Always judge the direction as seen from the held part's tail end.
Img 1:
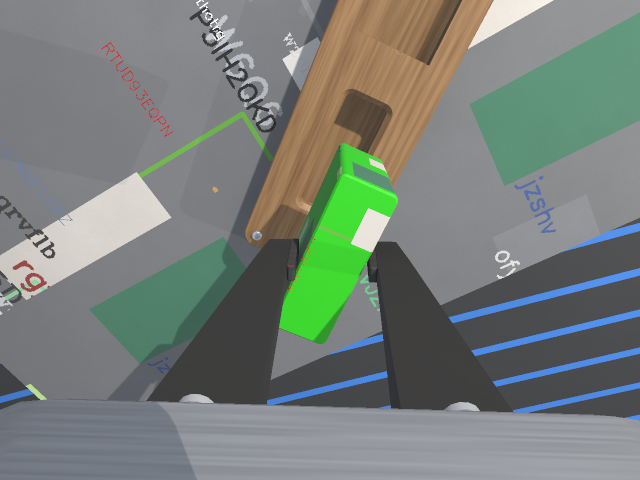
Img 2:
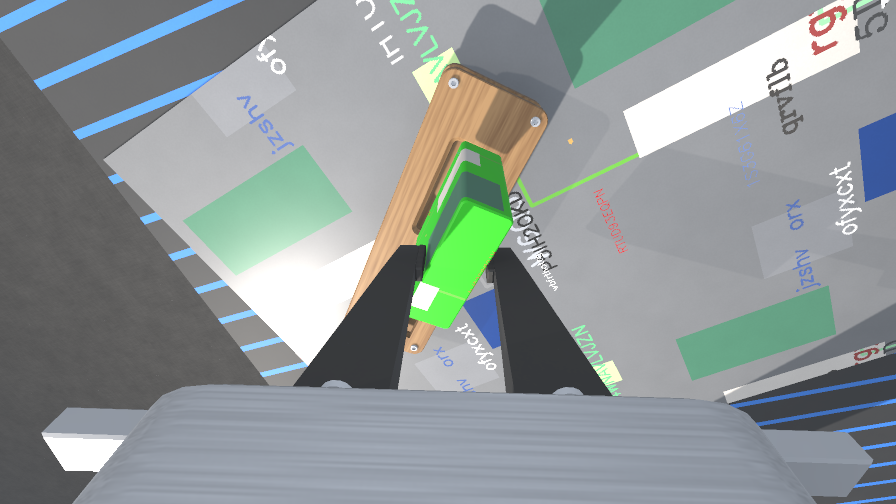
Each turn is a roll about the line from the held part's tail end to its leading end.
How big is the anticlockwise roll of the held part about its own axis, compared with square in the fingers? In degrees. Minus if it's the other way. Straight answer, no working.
-23
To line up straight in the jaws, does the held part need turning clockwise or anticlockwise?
anticlockwise
